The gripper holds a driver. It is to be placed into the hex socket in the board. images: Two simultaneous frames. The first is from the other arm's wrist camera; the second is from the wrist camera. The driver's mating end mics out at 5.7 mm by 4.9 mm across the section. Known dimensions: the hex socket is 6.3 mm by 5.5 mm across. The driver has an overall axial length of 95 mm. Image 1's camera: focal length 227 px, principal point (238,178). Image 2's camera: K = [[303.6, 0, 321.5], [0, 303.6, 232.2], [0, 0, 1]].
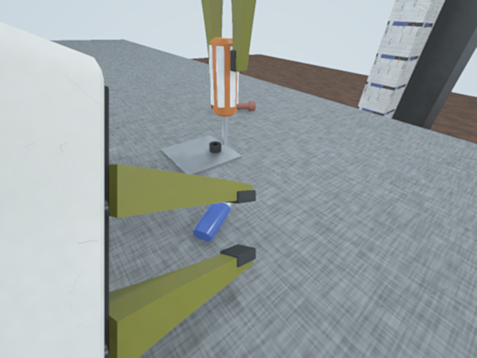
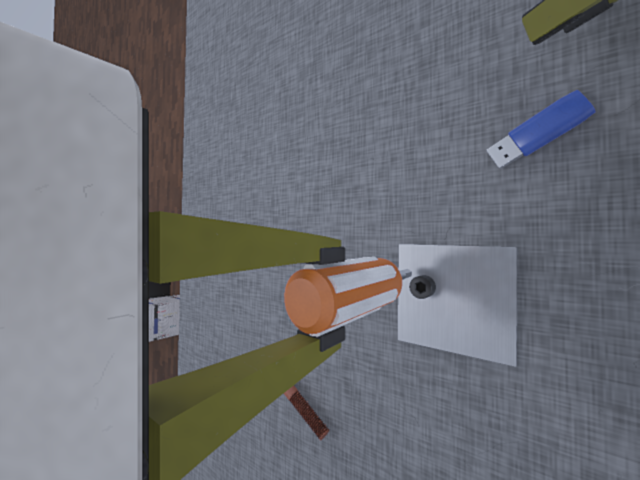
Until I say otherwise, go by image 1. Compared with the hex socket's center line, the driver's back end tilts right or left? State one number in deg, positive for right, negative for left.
-1

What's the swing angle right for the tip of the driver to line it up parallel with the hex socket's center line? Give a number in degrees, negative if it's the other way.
-1

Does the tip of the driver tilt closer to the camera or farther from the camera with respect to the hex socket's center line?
closer

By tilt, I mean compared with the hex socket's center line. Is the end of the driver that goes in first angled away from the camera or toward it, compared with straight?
toward

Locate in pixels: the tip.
(225,144)

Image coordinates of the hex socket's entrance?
(215,143)

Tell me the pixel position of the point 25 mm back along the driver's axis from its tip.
(224,121)

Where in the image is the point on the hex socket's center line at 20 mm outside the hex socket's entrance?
(214,125)

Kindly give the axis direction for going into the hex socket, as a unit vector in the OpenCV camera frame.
[-0.04, 0.81, 0.58]

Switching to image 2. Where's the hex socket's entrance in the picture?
(420,287)

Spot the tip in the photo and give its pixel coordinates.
(407,273)

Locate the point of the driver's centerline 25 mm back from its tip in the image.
(389,278)

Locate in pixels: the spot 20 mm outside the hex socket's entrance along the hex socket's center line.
(406,291)

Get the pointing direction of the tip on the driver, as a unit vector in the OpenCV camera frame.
[0.61, 0.00, 0.79]

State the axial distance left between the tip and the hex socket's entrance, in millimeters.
0.2

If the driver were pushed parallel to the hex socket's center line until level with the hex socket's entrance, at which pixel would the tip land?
(408,273)

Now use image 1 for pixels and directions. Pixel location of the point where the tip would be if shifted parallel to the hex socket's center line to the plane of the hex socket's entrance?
(225,144)

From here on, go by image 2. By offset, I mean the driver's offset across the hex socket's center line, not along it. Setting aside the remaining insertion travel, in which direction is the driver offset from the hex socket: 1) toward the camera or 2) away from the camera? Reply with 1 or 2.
2

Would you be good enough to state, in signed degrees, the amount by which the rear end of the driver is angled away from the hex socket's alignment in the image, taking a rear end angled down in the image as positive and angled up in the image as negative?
+2°
